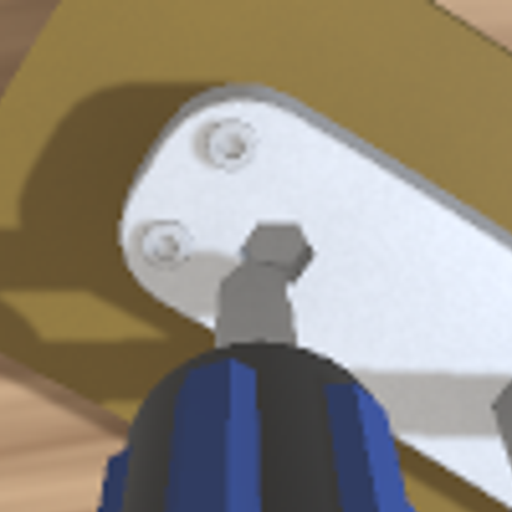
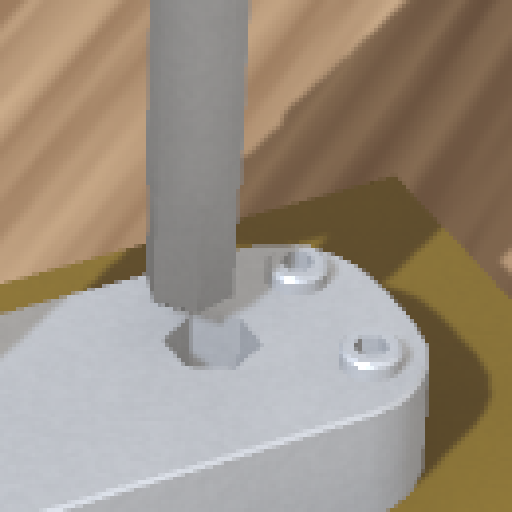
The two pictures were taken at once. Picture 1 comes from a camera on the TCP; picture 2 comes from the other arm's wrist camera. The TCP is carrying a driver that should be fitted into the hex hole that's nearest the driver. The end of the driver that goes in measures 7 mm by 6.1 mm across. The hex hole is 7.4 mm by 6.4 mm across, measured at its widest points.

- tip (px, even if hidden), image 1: [254, 291]
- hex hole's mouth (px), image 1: [276, 253]
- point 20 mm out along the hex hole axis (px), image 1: [279, 311]
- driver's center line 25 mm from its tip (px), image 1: [256, 366]
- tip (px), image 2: [189, 289]
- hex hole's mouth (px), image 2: [212, 342]
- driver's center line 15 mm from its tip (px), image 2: [195, 122]
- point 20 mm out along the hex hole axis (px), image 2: [216, 114]
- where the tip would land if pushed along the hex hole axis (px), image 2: [189, 313]
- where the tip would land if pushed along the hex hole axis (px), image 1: [254, 285]
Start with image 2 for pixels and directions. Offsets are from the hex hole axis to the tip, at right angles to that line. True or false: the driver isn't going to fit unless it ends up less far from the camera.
True
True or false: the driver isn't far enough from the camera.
False
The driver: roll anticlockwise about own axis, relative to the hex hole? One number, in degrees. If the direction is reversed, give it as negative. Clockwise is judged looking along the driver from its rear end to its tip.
-17
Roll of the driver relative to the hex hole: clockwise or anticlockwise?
clockwise
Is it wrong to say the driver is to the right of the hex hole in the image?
Yes
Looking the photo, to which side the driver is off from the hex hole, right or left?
Left
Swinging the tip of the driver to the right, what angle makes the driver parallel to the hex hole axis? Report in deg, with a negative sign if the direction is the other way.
+1
